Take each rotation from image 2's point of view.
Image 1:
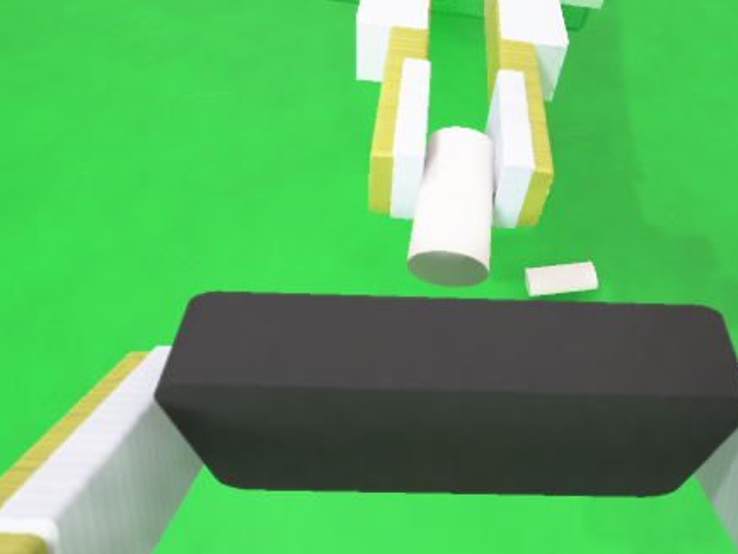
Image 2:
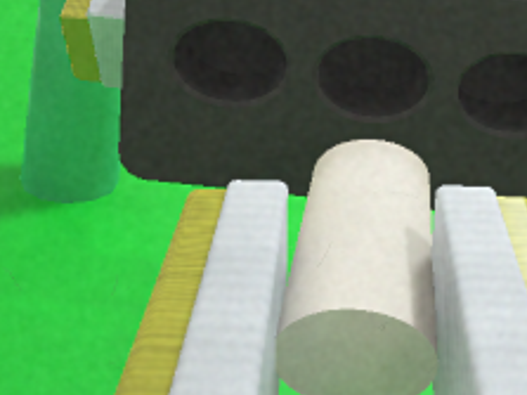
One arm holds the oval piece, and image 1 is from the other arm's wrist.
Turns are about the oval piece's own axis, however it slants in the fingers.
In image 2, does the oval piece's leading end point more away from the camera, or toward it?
away
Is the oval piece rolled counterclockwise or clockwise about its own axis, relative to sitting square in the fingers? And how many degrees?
0.0°
